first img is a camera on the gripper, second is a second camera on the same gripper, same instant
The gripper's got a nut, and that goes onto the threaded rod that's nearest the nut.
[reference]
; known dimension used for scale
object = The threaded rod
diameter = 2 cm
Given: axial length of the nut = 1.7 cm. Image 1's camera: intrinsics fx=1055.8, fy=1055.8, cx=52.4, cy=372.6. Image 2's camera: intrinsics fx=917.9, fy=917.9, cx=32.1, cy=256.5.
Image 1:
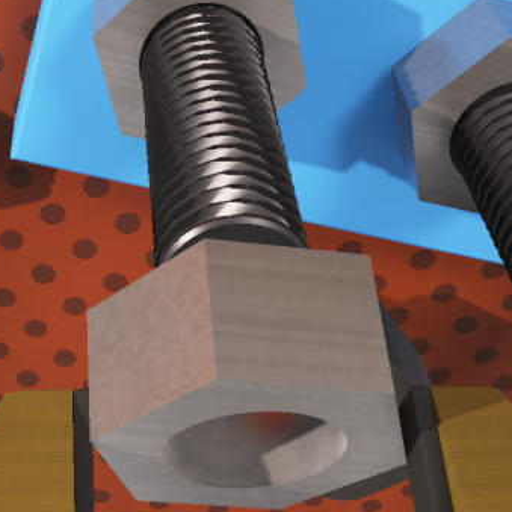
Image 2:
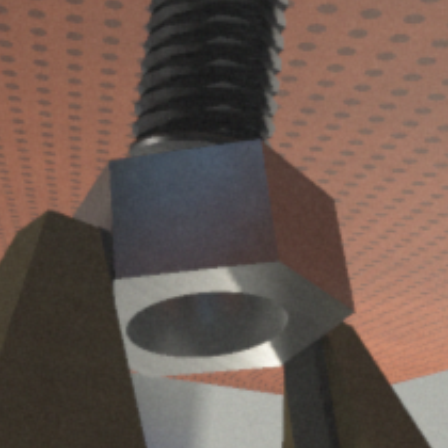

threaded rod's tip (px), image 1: [234, 283]
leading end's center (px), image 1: [238, 322]
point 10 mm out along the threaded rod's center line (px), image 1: [242, 336]
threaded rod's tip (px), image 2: [198, 164]
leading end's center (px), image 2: [193, 214]
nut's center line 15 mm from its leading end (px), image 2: [204, 313]
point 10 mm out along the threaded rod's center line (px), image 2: [189, 233]
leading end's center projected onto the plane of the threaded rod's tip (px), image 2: [200, 164]
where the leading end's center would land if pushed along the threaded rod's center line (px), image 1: [233, 285]
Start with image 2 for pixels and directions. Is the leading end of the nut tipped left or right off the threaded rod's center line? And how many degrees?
left, 11°
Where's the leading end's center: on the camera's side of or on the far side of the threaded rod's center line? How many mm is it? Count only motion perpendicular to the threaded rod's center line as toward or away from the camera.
camera's side, 0.1 mm
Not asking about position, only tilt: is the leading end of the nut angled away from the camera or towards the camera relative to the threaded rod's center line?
away
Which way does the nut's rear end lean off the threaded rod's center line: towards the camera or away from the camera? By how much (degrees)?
towards, 15°
